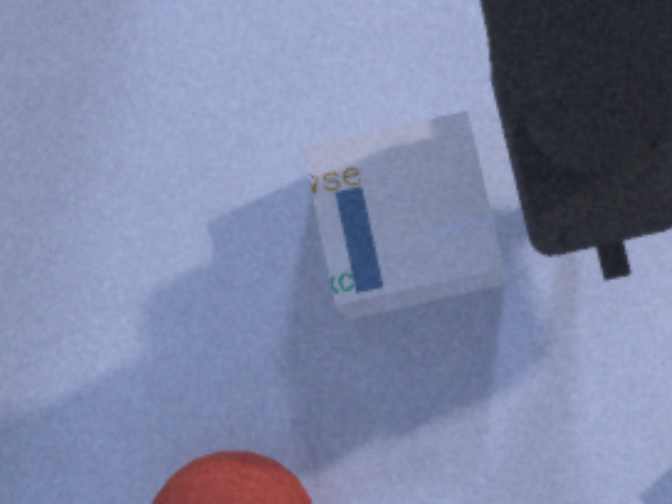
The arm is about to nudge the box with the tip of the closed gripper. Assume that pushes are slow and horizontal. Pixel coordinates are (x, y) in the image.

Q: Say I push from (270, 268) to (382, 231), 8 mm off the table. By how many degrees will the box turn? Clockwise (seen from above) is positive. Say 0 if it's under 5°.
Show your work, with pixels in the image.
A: In the image, it goes mostly right.
The center of mass is at (406, 217). Projected to the push's height, it's at (407, 223).
The push's line passes through the center of mass.
Pushing right, through the center of mass, slides it with almost no turn.
Answer: 0
